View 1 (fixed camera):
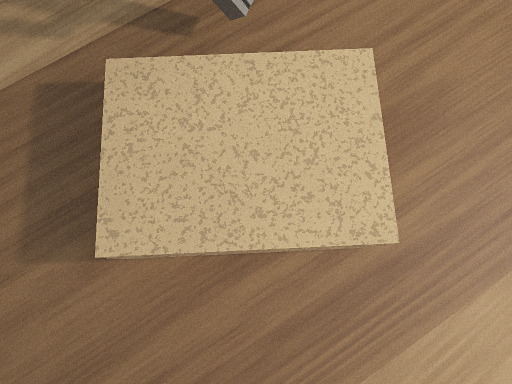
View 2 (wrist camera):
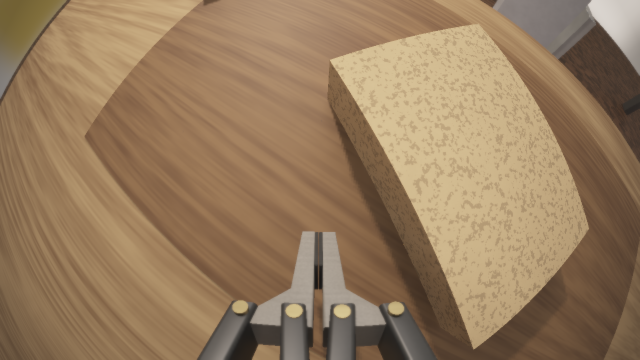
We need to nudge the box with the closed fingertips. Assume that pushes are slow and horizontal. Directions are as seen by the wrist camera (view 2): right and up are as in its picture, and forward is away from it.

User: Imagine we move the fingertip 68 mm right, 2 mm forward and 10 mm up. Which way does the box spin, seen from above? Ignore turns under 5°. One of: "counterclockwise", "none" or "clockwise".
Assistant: counterclockwise

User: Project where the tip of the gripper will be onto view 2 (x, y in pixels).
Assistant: [465, 216]

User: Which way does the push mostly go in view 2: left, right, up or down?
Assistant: right

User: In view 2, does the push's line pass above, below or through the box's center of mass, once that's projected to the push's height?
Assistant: Below it

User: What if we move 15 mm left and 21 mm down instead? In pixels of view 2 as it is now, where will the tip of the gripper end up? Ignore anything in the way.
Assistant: [283, 289]

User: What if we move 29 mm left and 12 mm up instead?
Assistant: [248, 213]

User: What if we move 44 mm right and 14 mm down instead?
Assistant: [418, 272]

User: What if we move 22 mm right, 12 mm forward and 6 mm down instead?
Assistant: [365, 250]

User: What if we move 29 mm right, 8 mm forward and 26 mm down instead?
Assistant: [379, 292]

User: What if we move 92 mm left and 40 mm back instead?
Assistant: [74, 249]

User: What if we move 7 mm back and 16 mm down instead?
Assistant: [318, 287]
